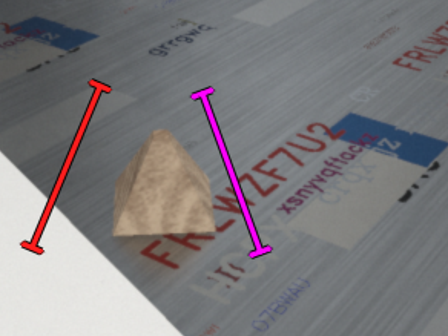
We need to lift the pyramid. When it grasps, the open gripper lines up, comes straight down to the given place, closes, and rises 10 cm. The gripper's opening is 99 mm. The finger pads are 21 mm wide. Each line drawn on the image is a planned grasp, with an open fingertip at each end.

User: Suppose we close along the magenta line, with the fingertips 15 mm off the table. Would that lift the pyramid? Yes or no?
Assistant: No
